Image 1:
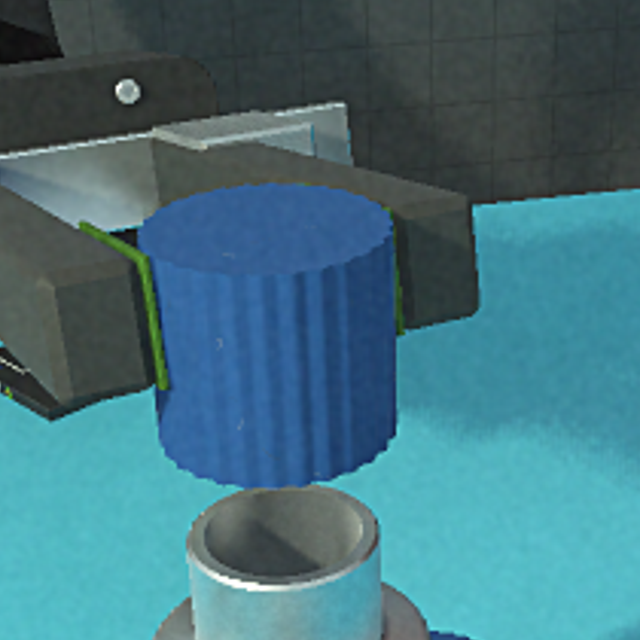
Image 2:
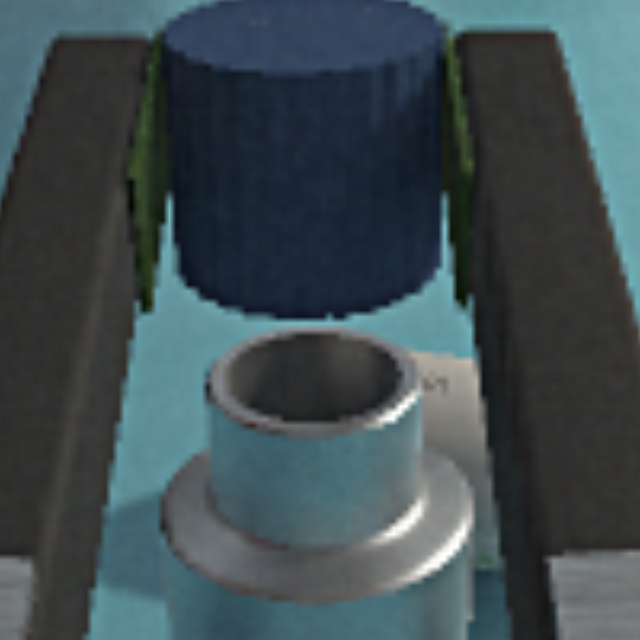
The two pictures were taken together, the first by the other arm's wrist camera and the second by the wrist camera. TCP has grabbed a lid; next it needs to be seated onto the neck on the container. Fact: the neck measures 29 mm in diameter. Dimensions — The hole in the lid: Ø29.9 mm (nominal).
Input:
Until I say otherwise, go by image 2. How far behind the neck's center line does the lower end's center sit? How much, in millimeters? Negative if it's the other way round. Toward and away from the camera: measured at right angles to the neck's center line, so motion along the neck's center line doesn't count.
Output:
0.0
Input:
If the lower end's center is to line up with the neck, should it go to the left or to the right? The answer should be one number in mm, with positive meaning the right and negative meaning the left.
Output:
0.3
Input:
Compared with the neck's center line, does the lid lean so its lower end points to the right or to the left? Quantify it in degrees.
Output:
0 degrees
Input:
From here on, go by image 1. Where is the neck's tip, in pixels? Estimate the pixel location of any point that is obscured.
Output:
(283, 531)
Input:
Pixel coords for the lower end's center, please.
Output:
(278, 427)
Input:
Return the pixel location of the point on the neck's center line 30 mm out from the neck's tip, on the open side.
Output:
(271, 351)
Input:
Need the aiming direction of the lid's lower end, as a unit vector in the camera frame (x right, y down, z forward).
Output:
[0.01, 0.88, 0.47]
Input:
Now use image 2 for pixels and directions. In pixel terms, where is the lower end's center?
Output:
(308, 257)
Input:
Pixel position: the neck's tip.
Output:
(313, 375)
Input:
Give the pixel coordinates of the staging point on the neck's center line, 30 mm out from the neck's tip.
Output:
(308, 169)
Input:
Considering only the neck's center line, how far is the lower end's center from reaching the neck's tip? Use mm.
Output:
17.7 mm
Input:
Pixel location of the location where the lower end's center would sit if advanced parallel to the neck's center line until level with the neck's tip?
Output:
(310, 375)
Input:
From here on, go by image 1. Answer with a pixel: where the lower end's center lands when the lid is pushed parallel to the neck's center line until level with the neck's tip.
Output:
(285, 530)
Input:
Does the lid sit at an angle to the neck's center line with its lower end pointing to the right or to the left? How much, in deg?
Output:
0 degrees
